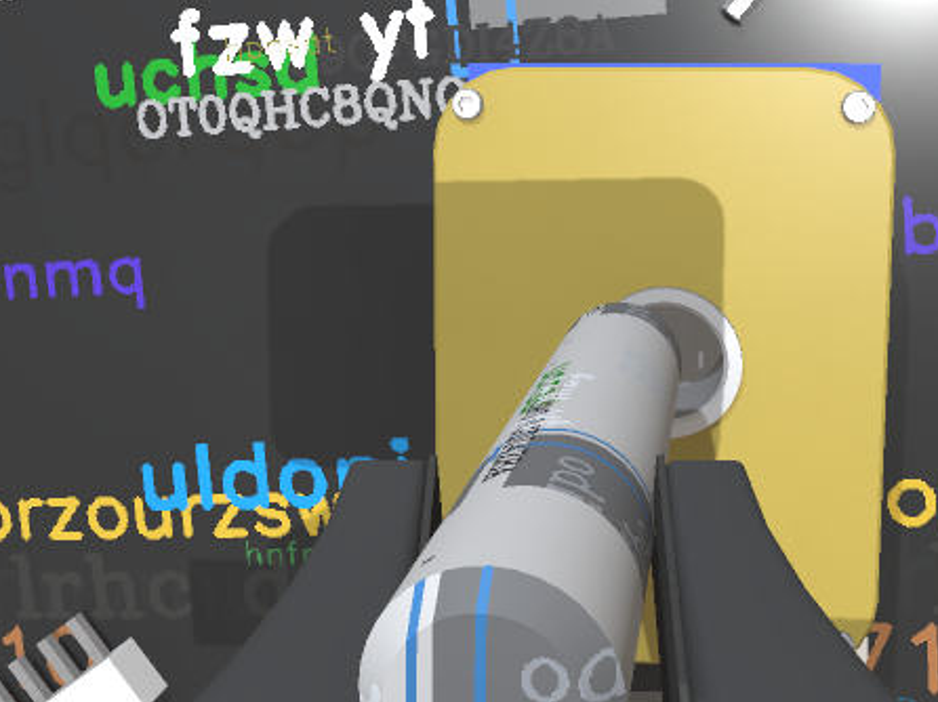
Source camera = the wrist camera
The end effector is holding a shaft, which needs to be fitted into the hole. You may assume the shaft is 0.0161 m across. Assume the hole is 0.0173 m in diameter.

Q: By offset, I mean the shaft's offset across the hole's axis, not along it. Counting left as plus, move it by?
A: -4.9 mm

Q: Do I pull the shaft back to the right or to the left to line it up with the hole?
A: right

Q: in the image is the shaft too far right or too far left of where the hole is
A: too far left

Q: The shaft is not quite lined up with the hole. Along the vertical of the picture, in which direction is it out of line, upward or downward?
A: Upward
